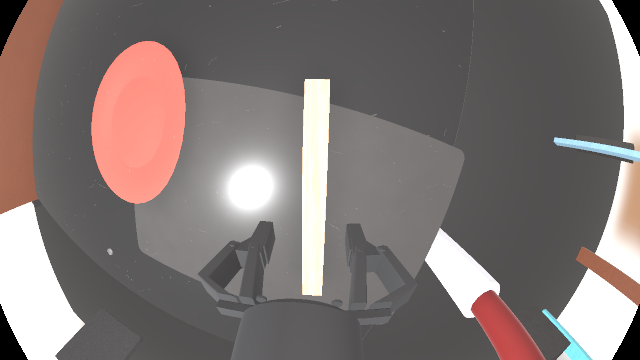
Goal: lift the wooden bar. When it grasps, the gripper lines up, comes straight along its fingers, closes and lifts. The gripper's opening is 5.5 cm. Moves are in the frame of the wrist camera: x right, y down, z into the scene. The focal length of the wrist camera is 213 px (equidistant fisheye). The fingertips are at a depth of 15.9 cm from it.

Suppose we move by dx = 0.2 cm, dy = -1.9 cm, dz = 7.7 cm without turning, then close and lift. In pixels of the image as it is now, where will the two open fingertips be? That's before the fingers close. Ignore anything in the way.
(289, 198) and (338, 199)

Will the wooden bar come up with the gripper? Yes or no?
Yes

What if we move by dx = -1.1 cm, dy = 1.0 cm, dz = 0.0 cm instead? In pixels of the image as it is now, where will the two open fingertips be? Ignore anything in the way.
(260, 241) and (330, 244)

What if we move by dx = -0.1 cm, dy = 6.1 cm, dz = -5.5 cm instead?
(262, 340) and (350, 344)

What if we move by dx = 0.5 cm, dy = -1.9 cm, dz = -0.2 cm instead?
(278, 206) and (352, 208)

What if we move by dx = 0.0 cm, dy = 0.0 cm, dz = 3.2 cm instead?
(281, 222) and (341, 223)

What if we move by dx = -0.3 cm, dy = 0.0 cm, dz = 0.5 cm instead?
(272, 228) and (341, 230)

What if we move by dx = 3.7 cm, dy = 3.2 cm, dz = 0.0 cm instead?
(322, 269) and (389, 267)

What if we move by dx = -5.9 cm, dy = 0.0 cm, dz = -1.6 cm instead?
(198, 230) and (264, 236)
